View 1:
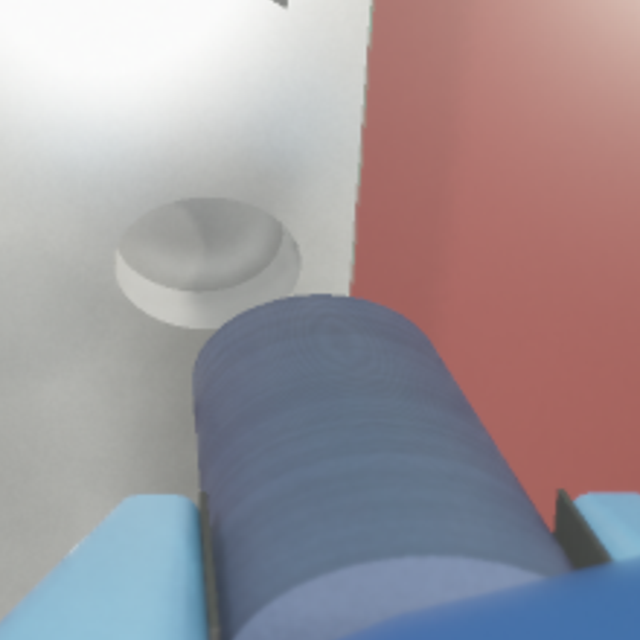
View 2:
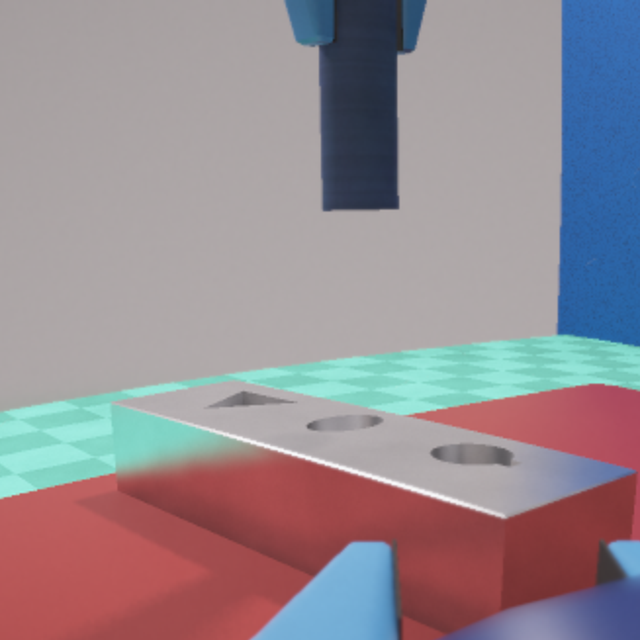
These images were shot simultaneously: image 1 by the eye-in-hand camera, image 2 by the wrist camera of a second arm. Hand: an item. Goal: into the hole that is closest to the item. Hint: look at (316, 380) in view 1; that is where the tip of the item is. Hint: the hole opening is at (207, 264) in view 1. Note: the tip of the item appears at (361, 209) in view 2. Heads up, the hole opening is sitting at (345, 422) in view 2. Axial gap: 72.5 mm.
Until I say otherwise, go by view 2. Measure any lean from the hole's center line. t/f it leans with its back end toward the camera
true
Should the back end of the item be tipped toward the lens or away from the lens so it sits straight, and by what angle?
Away from the lens, 2°
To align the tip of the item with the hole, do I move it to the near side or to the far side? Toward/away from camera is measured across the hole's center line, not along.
Near side
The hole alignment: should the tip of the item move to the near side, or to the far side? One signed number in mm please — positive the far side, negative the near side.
-6.4
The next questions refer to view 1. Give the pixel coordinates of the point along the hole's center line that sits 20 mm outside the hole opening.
(215, 290)
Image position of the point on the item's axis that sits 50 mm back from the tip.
(370, 536)
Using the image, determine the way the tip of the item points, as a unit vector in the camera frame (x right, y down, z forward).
[0.01, -0.37, 0.93]
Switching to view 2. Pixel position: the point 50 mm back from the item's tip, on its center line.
(358, 64)
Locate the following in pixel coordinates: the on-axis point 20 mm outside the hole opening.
(344, 365)
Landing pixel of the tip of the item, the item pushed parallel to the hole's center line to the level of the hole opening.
(362, 418)
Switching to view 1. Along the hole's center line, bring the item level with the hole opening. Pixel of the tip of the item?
(261, 260)
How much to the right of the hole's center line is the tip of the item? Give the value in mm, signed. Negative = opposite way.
8.6
